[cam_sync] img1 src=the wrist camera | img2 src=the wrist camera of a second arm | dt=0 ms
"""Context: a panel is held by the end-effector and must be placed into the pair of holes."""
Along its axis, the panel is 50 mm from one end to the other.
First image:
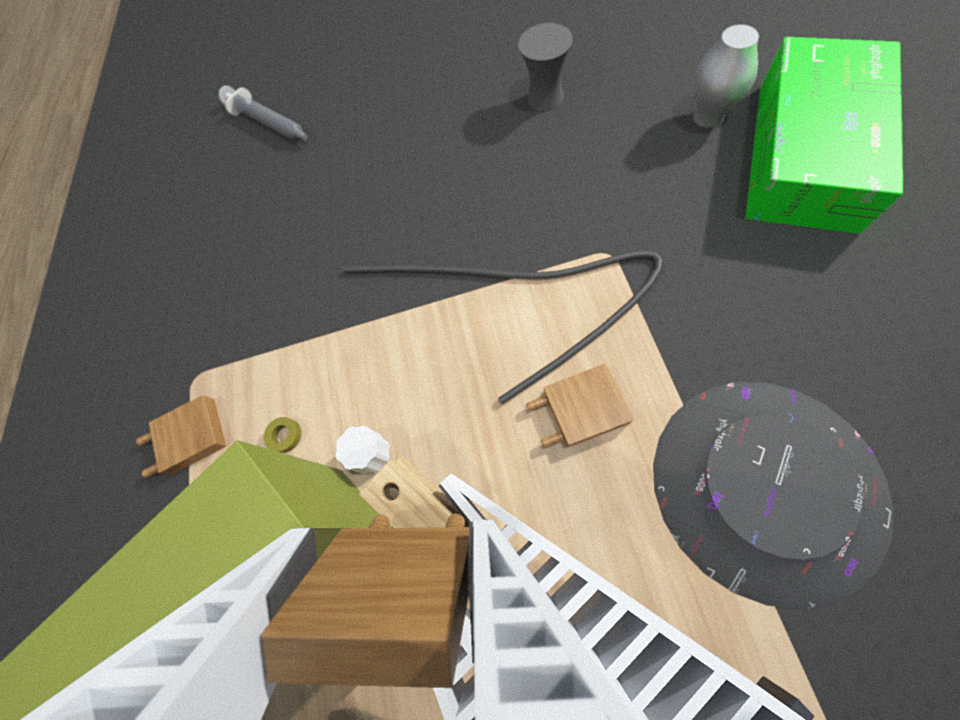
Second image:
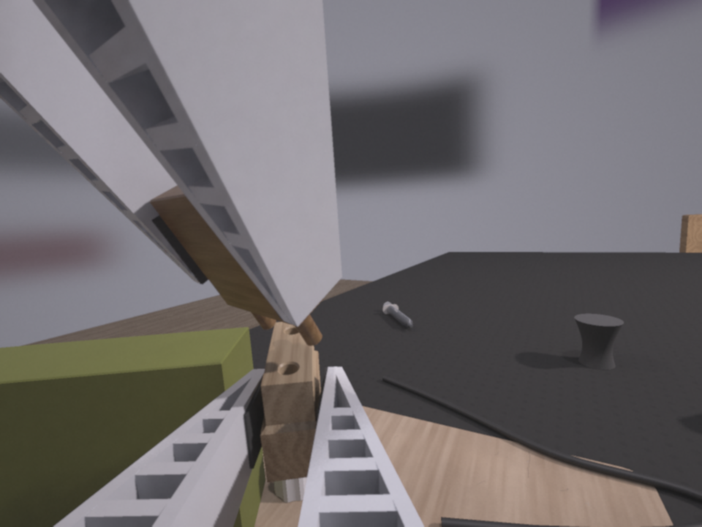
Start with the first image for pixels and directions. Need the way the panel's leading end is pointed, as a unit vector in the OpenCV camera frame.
[0.09, -0.15, 0.98]
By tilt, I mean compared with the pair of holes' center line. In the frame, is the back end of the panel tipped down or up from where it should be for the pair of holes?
down
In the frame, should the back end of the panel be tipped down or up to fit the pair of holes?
up
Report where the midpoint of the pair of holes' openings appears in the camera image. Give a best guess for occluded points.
(416, 516)
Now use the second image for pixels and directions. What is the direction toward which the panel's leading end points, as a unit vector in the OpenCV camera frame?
[0.36, 0.79, 0.50]
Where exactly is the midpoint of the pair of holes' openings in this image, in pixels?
(290, 347)
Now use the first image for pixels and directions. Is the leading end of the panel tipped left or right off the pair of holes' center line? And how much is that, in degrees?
6° right
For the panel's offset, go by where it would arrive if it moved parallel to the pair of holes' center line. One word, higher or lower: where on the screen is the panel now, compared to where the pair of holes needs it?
lower
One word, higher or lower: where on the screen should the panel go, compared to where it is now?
higher
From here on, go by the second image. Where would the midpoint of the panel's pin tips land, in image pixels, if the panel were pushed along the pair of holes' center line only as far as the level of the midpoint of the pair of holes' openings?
(292, 350)
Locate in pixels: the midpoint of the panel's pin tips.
(290, 332)
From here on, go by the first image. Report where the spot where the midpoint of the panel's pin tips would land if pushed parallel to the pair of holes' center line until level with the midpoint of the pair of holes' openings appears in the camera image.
(421, 519)
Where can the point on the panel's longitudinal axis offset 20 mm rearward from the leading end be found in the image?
(400, 562)
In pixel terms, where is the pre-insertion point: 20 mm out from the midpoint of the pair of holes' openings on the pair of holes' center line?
(405, 523)
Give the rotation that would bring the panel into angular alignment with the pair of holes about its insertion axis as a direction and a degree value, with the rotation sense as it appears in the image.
clockwise 44 deg
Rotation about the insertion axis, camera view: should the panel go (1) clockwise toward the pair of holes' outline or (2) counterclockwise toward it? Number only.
1
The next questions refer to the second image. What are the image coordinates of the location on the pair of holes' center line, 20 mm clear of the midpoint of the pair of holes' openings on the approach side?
(285, 288)
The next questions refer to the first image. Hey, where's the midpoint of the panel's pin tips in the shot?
(418, 521)
